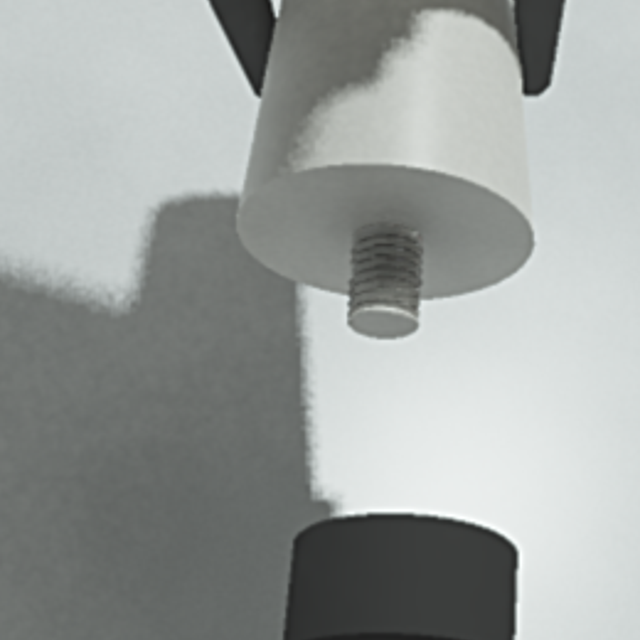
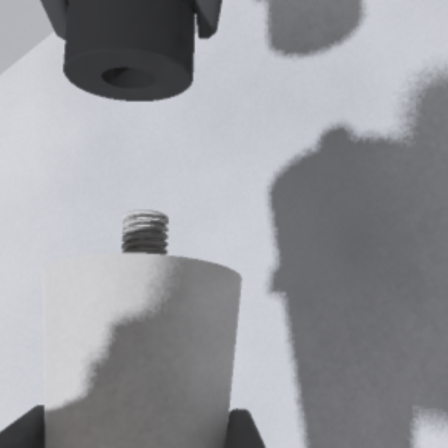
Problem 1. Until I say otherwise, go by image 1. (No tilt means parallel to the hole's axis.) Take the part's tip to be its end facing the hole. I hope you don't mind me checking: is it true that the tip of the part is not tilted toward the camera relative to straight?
Yes
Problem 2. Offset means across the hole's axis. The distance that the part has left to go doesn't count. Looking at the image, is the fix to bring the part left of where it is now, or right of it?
The fix is to bring it right.
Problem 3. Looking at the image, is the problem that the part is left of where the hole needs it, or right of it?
It's left of it.
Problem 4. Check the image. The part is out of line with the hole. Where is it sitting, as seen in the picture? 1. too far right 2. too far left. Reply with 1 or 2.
2
